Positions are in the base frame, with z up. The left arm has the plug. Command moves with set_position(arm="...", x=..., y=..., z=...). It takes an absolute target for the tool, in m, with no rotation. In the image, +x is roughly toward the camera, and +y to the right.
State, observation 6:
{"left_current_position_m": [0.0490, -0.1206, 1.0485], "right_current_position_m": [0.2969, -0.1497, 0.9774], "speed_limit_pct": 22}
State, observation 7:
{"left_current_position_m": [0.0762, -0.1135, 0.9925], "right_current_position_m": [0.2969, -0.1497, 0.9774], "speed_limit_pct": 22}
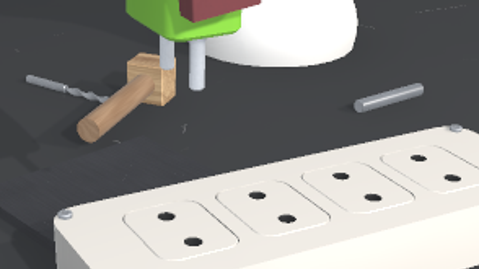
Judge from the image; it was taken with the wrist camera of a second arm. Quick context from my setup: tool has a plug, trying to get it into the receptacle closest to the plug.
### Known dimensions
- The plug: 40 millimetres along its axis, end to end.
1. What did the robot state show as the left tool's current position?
[0.0762, -0.1135, 0.9925]
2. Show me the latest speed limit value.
22%
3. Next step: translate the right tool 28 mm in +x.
set_position(arm="right", x=0.3249, y=-0.1497, z=0.9774)
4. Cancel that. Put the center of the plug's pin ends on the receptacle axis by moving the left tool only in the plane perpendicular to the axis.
set_position(arm="left", x=0.0765, y=-0.1134, z=0.9925)
